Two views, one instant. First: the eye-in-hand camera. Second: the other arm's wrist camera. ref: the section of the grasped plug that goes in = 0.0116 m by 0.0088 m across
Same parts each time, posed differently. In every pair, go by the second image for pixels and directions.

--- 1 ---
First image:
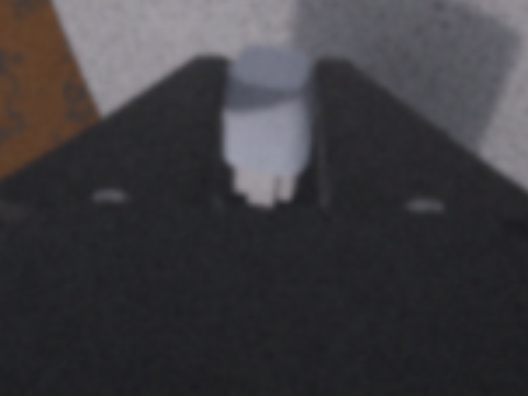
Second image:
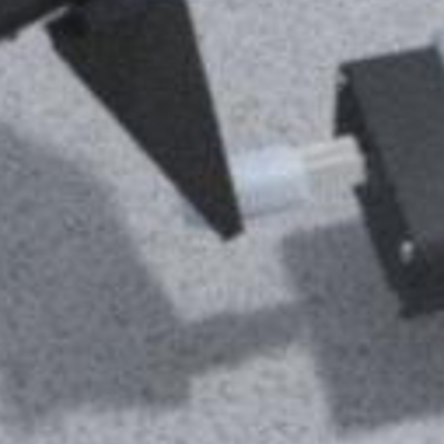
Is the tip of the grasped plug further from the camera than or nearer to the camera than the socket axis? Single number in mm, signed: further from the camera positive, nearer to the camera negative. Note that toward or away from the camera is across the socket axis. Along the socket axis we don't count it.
0.3

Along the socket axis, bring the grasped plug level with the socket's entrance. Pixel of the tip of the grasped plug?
(368, 157)

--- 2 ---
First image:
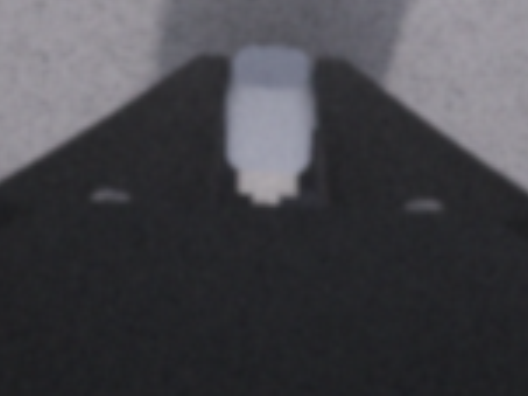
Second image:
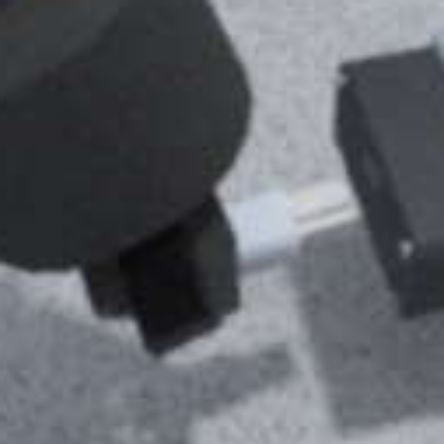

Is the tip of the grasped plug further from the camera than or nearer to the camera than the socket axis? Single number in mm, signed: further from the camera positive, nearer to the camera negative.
-4.2

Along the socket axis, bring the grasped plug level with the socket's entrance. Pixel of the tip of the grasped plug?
(381, 198)

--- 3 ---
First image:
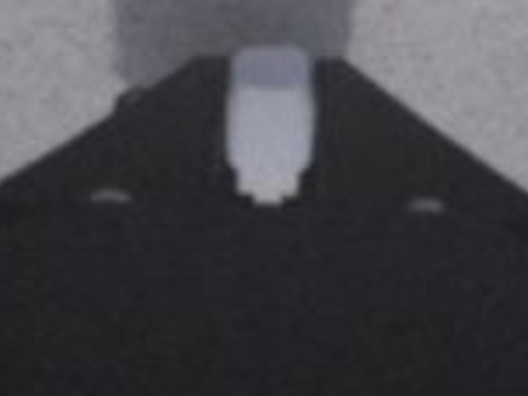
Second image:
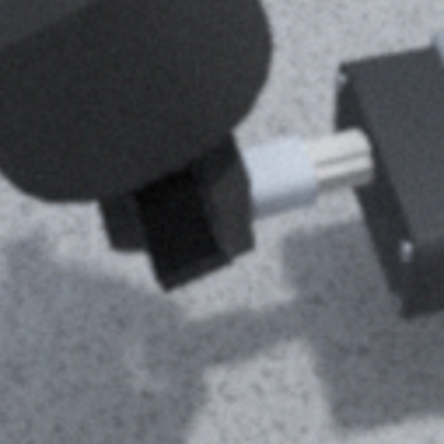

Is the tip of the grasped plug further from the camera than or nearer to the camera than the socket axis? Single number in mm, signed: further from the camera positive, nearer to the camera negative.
0.4

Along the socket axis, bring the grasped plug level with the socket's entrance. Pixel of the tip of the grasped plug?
(367, 154)
